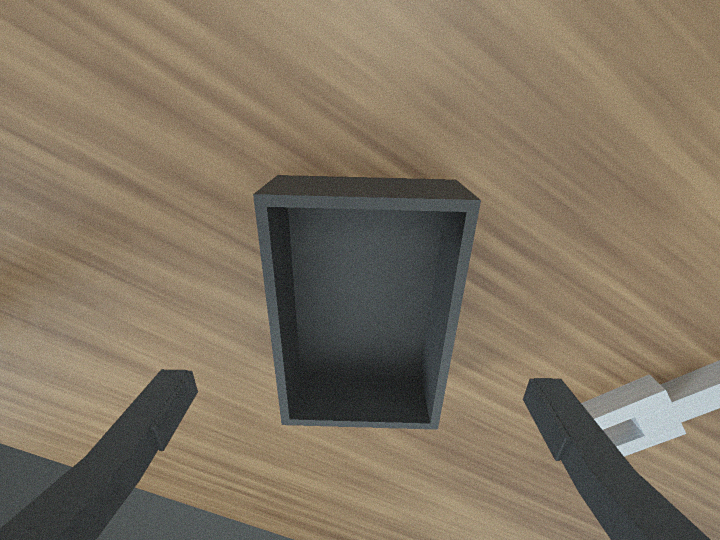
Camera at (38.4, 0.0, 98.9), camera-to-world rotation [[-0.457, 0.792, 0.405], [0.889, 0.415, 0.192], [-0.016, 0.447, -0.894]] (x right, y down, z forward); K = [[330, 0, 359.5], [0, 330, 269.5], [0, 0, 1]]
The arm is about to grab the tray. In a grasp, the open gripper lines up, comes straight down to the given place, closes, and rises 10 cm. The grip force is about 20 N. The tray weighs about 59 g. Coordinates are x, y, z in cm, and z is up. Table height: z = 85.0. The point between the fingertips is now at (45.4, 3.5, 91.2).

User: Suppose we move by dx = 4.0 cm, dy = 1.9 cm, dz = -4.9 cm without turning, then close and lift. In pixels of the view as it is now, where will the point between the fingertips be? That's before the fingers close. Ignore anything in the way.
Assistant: (359, 375)

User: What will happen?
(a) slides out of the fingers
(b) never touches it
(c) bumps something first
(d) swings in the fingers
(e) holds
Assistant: e
